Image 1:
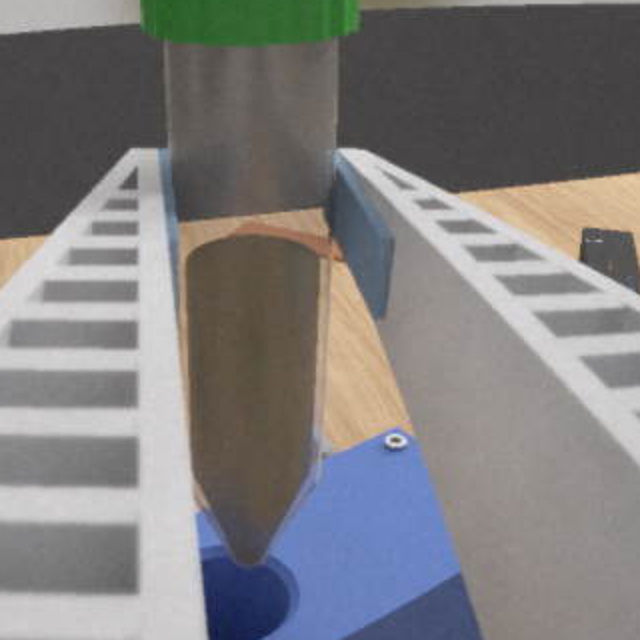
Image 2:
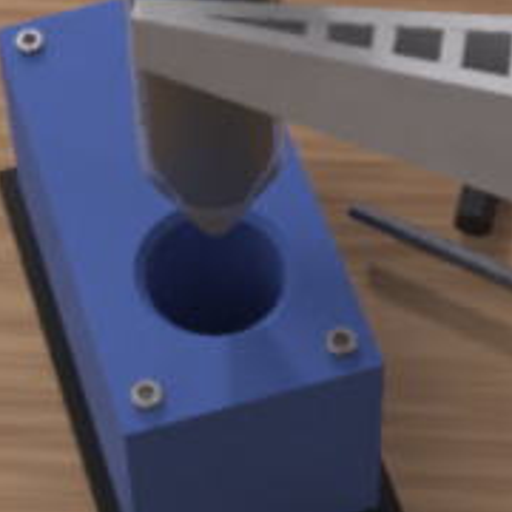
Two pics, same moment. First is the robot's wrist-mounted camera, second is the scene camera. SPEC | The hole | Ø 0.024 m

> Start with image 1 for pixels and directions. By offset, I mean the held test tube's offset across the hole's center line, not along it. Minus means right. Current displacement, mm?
-4 mm
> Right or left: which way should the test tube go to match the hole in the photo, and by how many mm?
Left, 4 mm
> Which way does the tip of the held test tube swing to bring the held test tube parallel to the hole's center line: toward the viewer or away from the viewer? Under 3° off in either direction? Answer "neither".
neither
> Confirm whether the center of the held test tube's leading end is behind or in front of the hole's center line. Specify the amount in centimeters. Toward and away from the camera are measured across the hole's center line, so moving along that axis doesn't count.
Behind, 0.1 cm
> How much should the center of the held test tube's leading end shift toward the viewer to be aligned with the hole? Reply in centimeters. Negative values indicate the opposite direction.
0.1
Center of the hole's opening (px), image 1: (226, 593)
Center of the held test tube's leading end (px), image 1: (248, 557)
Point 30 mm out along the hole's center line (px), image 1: (226, 470)
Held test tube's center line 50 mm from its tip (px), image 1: (252, 317)
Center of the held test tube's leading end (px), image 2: (215, 220)
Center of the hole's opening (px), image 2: (214, 269)
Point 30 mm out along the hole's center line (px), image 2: (208, 169)
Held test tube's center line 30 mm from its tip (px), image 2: (209, 115)
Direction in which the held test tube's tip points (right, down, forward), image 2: [0.11, 0.65, 0.75]
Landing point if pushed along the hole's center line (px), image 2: (216, 249)
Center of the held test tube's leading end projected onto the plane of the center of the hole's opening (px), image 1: (247, 591)
